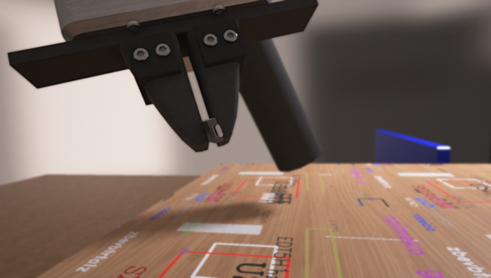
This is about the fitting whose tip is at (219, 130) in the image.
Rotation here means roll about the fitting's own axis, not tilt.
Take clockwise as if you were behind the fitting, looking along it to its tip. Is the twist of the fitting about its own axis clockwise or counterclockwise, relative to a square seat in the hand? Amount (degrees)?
6° clockwise
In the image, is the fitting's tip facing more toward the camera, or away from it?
toward
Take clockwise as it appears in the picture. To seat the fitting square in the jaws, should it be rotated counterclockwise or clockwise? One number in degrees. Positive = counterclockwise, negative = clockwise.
-6
